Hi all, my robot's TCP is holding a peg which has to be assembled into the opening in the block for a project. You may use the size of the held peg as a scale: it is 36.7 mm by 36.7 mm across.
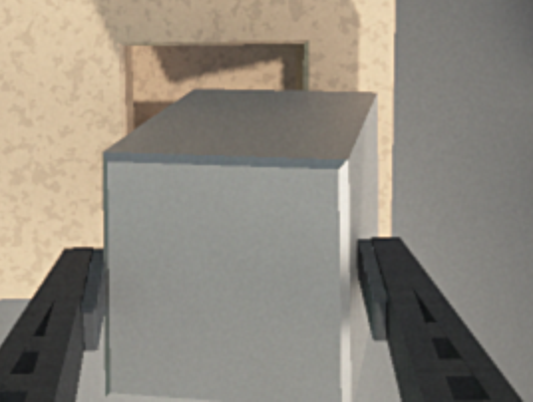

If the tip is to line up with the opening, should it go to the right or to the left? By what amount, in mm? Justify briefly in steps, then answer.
Tip at [286, 181], opening at [215, 131]
Gap along the axis ≈ 11.4 mm
Pushed straight in, it lands at [282, 158]
Its miss has a component of 64.8 px to the right
Scale that way ≈ 4.79 px/mm
Offset = 64.8 / 4.79 = 13.5 mm
So: Left, 13.5 mm

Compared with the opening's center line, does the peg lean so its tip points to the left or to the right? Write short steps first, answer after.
Tip at [286, 181]
50 mm back along its center line: [239, 256]
If it were straight, that would be at [308, 314]
The difference has a component of 63.3 px to the left
At about 6.39 px/mm, that's 63.3 / 6.39 = 9.9 mm
Its tail end leans asin(9.9 / 50) = 11° that way, so its tip points to the right
So: Right

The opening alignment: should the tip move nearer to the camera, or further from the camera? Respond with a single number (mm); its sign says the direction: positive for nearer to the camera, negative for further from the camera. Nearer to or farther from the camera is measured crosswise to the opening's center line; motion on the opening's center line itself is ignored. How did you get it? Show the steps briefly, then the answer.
Tip at [286, 181], opening at [215, 131]
Gap along the axis ≈ 11.4 mm
Pushed straight in, it lands at [282, 158]
Its miss has a component of 33.0 px further from the camera
Scale that way ≈ 4.52 px/mm
Offset = 33.0 / 4.52 = 7.3 mm
So: 7.3

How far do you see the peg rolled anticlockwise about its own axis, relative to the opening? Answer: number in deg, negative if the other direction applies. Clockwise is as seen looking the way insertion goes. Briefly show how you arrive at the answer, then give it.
Across its tip, its midline runs from [202, 178] to [372, 184]
Matched to the opening, that would run from [202, 176] to [373, 186]
So it's rolled about 1° anticlockwise
So: 1

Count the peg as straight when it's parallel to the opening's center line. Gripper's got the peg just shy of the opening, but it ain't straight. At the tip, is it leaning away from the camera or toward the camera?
Away

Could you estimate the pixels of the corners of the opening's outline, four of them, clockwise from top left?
[123, 47], [304, 44], [303, 213], [128, 216]

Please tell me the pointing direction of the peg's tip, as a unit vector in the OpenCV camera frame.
[0.20, -0.01, 0.98]

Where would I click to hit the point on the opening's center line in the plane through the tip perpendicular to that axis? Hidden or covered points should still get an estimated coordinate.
[215, 153]
